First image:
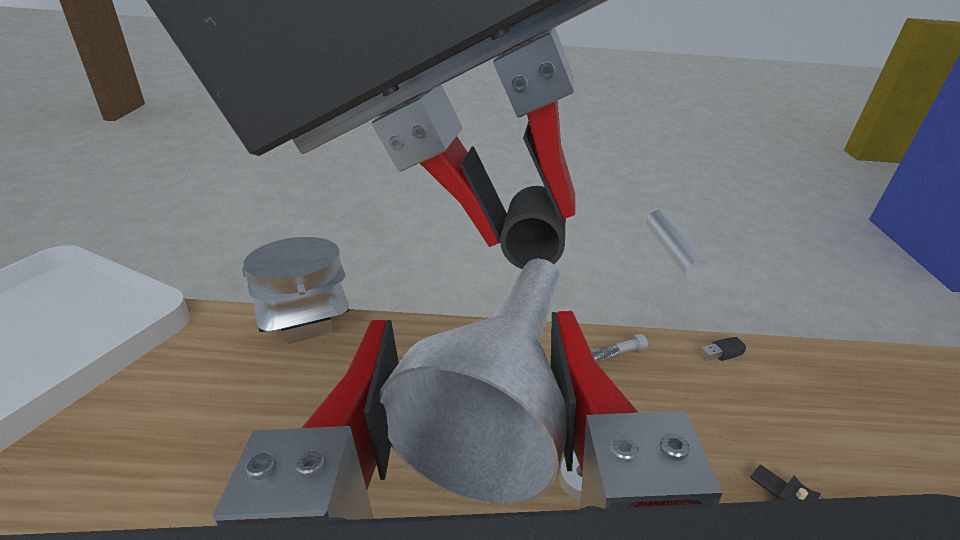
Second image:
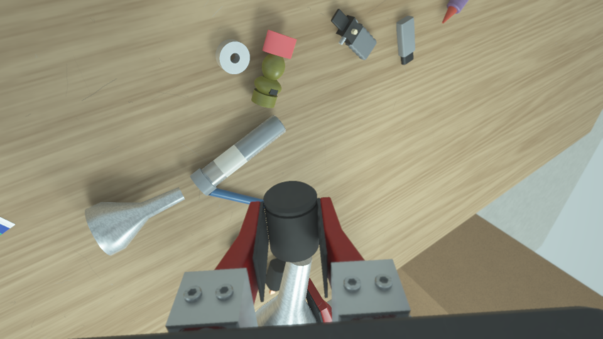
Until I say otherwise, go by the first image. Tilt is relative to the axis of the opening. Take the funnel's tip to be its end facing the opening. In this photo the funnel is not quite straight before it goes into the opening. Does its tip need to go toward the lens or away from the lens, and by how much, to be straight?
Away from the lens, 5°
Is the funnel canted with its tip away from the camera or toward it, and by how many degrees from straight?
Tip toward the camera, 5°
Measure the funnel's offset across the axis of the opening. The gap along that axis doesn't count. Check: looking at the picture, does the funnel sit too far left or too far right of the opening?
Too far right
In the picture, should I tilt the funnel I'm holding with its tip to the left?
Yes
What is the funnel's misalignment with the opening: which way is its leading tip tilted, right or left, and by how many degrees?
Right, 11 degrees
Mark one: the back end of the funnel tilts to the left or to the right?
left
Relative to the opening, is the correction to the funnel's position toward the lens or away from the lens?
Toward the lens
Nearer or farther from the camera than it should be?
farther
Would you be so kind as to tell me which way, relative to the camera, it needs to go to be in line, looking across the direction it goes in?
Toward the camera
